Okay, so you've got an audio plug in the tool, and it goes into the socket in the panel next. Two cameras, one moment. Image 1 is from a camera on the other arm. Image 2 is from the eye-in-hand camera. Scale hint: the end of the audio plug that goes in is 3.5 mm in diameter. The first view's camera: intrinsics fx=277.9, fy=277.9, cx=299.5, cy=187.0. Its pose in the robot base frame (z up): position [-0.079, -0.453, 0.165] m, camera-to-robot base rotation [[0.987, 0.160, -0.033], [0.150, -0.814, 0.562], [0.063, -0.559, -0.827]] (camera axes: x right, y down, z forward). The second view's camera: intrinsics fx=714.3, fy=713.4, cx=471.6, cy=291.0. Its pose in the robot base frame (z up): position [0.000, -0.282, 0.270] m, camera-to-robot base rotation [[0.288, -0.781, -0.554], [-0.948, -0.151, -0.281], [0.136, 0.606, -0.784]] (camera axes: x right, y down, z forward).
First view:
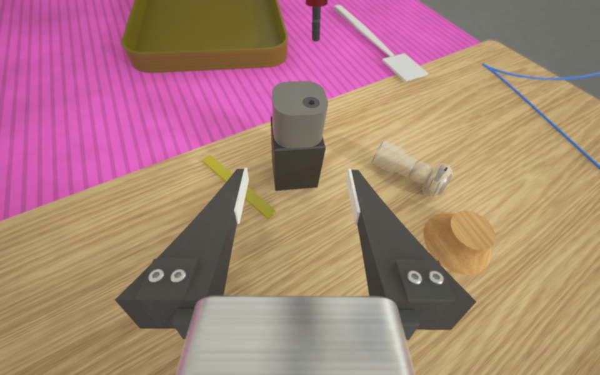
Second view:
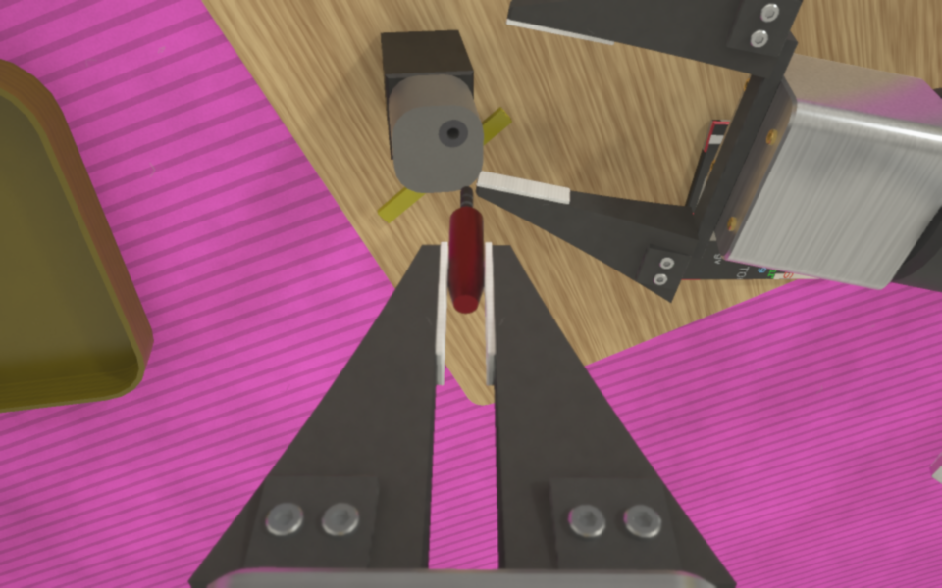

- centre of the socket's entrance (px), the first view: (311, 102)
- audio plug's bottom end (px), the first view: (315, 40)
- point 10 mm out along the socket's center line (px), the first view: (313, 86)
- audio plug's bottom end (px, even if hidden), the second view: (466, 190)
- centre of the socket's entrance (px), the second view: (453, 133)
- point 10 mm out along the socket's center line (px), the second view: (457, 148)
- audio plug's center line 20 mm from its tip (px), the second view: (466, 234)
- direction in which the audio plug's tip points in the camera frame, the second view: [0.00, -0.66, 0.75]
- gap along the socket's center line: 33.3 mm
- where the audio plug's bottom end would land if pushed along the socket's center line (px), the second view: (452, 137)
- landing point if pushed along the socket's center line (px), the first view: (308, 102)

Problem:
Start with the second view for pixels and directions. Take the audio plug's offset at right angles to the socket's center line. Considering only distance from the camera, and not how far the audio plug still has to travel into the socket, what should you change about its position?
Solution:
Move it closer to the camera

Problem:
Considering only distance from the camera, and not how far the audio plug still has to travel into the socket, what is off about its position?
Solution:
It is too far from the camera

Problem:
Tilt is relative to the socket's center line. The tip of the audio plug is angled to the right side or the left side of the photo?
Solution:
It is angled to the right side.

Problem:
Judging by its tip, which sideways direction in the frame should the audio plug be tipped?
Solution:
Left
